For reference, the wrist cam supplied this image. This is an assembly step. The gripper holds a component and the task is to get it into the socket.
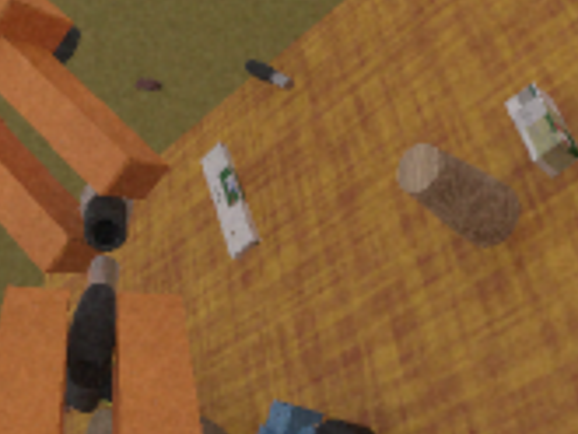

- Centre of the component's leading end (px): (105, 267)
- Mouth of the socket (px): (105, 232)
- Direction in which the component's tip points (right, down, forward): [0.04, -0.44, 0.90]
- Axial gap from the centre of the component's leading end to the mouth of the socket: 20.2 mm
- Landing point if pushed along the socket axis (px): (105, 232)
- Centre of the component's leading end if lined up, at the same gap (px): (105, 267)

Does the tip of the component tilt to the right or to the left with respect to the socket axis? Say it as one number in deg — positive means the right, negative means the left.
5

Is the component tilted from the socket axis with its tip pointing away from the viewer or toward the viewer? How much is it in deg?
3° toward

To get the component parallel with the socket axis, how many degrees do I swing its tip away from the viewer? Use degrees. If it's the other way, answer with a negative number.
3

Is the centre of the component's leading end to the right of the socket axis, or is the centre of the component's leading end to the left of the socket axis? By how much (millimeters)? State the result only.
0.0 mm

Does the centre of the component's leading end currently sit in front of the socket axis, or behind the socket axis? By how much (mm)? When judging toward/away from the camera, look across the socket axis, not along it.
0.1 mm behind
